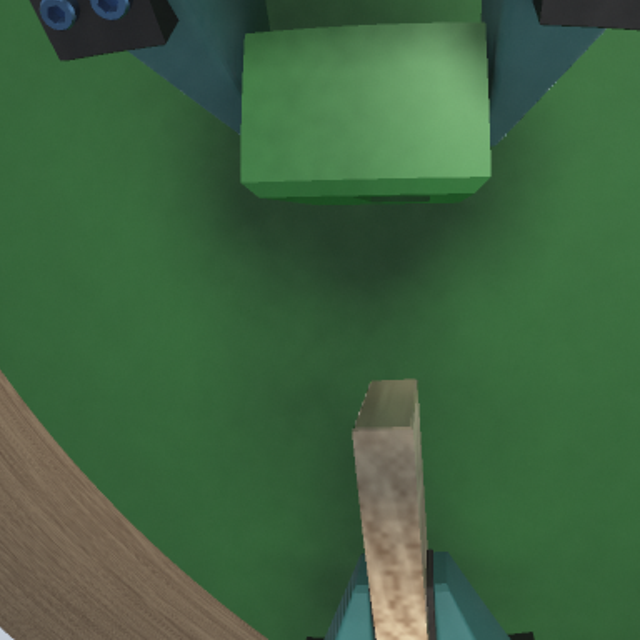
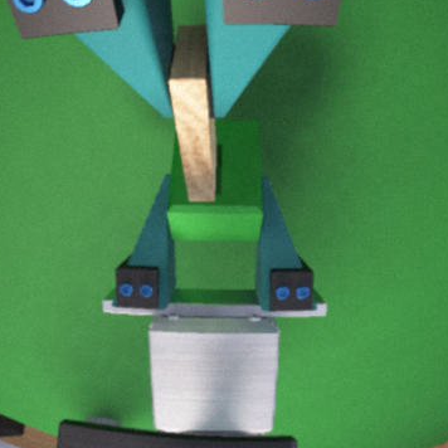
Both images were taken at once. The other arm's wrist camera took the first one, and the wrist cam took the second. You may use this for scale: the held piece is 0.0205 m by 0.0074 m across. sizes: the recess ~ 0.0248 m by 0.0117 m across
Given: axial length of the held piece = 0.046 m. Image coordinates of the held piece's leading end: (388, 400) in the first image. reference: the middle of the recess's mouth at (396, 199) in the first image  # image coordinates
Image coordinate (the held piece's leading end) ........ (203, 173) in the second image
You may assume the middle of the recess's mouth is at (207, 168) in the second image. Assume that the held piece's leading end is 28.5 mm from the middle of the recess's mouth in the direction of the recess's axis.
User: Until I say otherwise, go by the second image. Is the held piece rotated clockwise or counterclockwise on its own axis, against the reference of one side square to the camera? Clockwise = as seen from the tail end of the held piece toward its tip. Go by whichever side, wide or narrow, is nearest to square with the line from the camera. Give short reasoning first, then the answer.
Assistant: Across its tip, its midline runs from (191, 173) to (215, 173)
Square to the camera, that would run from (191, 174) to (215, 171)
So it's rolled about 7° clockwise
Final answer: Clockwise

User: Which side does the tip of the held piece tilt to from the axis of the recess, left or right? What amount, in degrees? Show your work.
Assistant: Tip at (203, 173)
30 mm back along its center line: (195, 102)
If it were straight, that would be at (200, 102)
The difference has a component of 4.7 px left
At about 4.03 px/mm, that's 4.7 / 4.03 = 1.2 mm
Its tail end leans asin(1.2 / 30) = 2° that way, so its tip points right
Final answer: 2° right

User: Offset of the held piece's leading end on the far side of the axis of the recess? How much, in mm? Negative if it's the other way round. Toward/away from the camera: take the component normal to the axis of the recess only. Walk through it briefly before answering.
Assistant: The second image: tip at (203, 173), recess at (207, 168)
The first image: tip at (388, 400), recess at (396, 199)
Let g be the gap along the axis, d the offset away from the second image's camera, and s the offset to the right in the second image
s ≈ -1.3 mm
In the second image it looks -1.5 mm out along the axis: 0.59 g + 0.8 d + 0.01 s = -1.5
In the first image it looks 27.6 mm out along the axis: 1.0 g + 0.04 d + 0.01 s = 27.6
Solving: g = 28.5 mm, d = -22.9 mm
Final answer: -22.9
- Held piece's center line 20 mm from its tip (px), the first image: (398, 522)
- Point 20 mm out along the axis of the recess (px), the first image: (398, 312)
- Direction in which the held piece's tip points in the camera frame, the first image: [-0.06, -1.00, 0.00]
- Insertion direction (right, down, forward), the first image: [-0.02, -1.00, 0.00]
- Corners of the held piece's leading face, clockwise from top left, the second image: (193, 147), (216, 147), (214, 201), (189, 201)
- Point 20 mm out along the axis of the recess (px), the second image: (206, 134)
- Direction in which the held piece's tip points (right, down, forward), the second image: [0.01, 0.57, 0.82]
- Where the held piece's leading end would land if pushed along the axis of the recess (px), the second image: (205, 218)
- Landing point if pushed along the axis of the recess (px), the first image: (384, 192)
